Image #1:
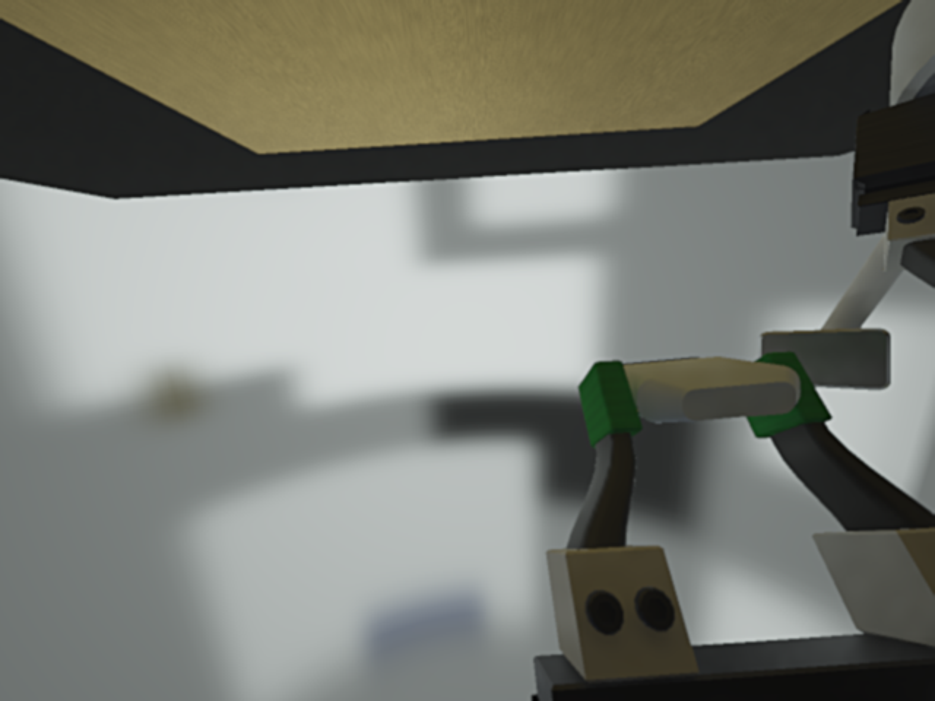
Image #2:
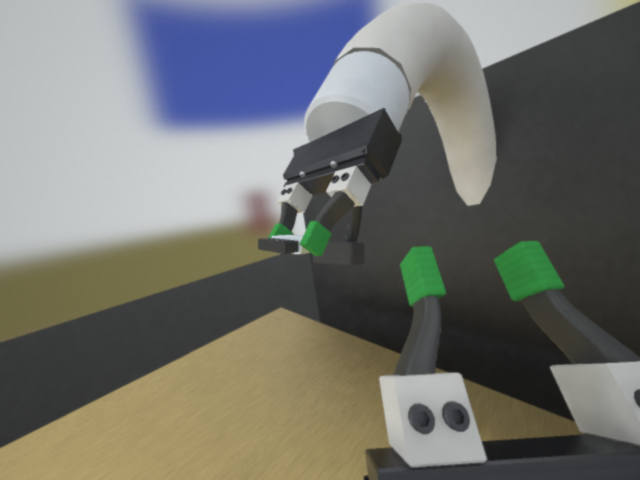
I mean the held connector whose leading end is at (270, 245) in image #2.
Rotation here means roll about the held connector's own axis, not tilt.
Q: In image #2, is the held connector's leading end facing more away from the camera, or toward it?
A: Toward
